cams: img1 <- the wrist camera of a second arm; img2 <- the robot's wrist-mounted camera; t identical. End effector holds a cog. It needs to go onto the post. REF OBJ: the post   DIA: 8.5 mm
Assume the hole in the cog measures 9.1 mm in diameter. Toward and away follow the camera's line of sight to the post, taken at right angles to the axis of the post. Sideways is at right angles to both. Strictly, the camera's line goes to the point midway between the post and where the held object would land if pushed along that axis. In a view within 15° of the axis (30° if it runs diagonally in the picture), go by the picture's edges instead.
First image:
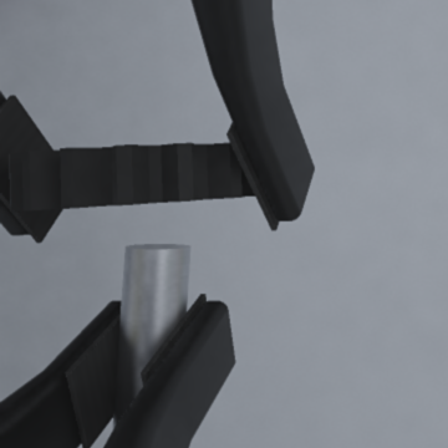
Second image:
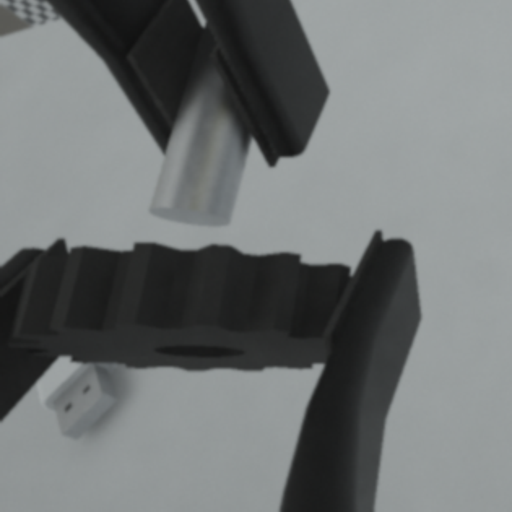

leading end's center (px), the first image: [155, 201]
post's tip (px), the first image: [158, 246]
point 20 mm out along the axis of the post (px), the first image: [168, 106]
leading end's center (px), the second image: [213, 280]
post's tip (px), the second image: [190, 217]
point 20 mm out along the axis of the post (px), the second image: [135, 410]
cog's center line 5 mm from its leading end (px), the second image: [204, 327]
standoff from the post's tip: 6 mm
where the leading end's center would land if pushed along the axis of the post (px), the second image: [228, 226]
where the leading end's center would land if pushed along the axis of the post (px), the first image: [152, 243]
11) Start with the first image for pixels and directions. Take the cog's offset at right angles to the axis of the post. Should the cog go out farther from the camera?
No
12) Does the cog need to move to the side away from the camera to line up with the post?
No
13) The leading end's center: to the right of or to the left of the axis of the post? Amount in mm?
1 mm left
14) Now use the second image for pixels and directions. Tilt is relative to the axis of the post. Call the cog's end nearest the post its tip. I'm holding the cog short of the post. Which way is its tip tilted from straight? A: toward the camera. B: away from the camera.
B
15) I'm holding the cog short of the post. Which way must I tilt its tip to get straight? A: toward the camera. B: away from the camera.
A
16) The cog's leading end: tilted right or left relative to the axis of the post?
left
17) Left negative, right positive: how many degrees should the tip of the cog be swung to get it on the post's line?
3.8°
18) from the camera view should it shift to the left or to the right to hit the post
to the left
